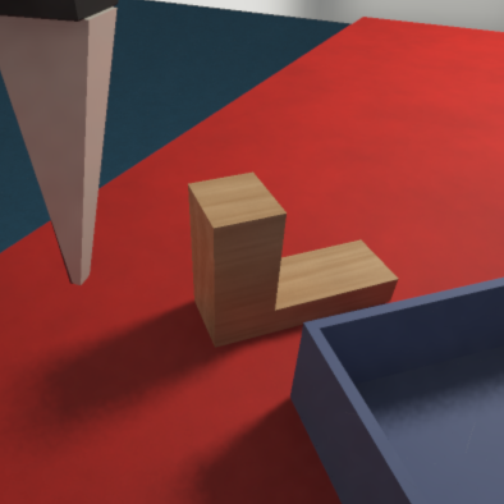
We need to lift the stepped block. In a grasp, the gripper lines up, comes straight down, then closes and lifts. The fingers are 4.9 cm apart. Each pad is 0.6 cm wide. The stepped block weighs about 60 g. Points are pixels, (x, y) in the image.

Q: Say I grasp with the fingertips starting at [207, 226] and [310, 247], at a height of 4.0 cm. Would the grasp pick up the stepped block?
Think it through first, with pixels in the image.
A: Way in: clear.
The fingers overlap it by 2.8 cm from their tips.
They meet a corner or a slope.
That's too steep for friction to hold.
Answer: No
